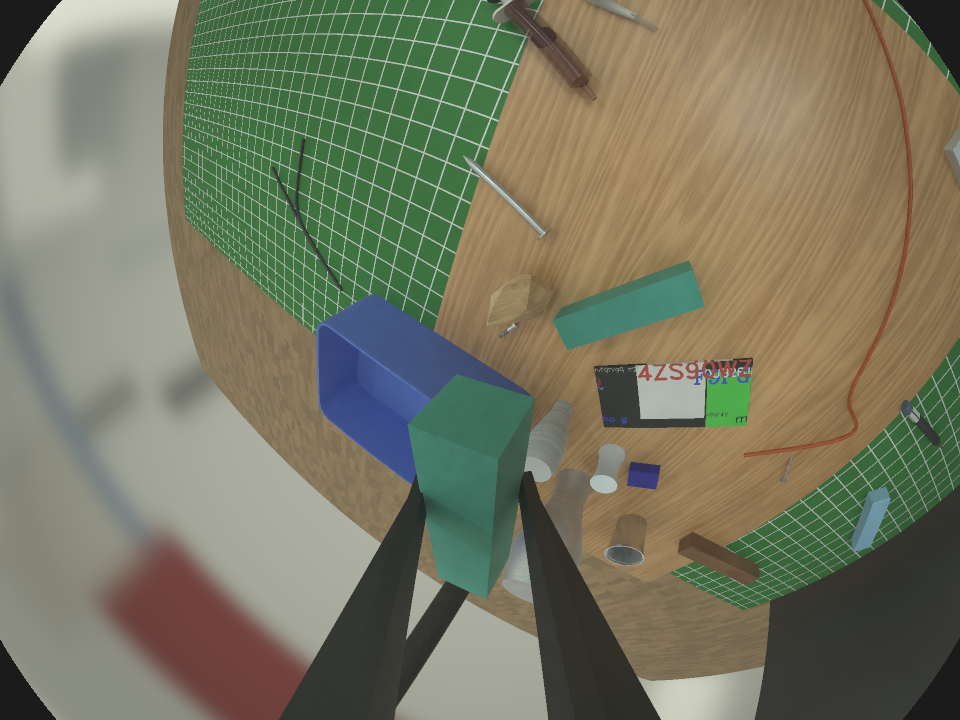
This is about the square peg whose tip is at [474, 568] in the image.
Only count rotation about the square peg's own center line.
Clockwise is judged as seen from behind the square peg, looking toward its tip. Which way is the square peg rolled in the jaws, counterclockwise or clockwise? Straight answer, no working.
Clockwise
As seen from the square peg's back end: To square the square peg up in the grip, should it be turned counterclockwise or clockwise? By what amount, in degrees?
Counterclockwise, 26°
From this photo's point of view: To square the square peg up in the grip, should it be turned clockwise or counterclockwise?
Counterclockwise
